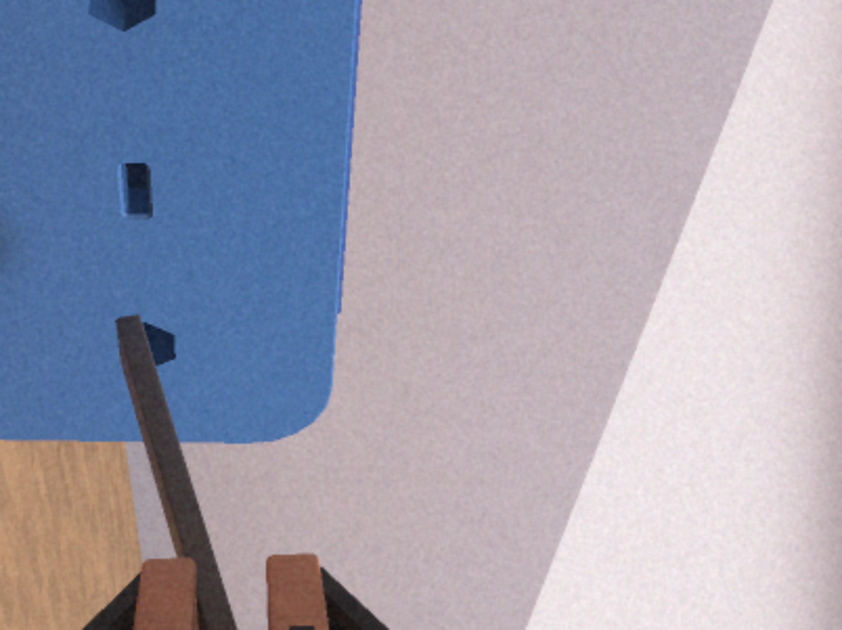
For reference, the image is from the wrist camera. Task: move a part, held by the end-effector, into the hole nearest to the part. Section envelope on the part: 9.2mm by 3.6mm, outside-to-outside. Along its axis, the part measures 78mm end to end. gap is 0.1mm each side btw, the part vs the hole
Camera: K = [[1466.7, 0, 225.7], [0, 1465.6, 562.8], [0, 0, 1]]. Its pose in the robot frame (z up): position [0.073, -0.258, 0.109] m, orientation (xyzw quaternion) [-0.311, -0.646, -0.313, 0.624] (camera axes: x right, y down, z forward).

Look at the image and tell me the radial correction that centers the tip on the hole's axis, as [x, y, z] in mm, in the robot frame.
[0.0, -7.5, -0.5]
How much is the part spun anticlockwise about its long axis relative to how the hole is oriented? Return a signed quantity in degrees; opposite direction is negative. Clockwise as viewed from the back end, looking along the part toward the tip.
+1
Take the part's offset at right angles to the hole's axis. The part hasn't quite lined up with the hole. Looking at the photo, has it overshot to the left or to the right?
It has overshot to the right.
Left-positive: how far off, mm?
-1.5 mm
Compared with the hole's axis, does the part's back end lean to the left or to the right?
right
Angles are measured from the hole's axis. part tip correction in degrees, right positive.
15
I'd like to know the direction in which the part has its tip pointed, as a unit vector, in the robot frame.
[-0.96, 0.03, -0.26]
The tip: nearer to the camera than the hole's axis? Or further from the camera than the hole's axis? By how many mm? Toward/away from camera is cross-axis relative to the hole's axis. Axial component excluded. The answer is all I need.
7.4 mm further
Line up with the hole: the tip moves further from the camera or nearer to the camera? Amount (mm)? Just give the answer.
7.4 mm nearer
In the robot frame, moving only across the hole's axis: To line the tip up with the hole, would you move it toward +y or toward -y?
-y
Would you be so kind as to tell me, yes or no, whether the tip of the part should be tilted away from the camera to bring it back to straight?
No
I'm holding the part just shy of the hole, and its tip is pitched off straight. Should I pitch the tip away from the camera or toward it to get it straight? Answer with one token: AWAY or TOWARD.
TOWARD
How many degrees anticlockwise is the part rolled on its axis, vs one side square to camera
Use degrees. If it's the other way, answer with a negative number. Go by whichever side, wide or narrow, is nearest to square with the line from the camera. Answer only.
-7
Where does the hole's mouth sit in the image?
(135, 191)
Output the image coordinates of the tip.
(130, 340)
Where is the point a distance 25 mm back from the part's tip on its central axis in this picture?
(167, 465)
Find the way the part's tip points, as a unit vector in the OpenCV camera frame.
[-0.24, -0.75, 0.62]
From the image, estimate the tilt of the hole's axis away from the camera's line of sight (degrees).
38
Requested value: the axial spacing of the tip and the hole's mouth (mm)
23.7
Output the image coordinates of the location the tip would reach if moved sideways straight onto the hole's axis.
(123, 300)
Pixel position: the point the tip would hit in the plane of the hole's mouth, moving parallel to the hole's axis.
(141, 231)
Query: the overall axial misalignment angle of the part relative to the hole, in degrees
15
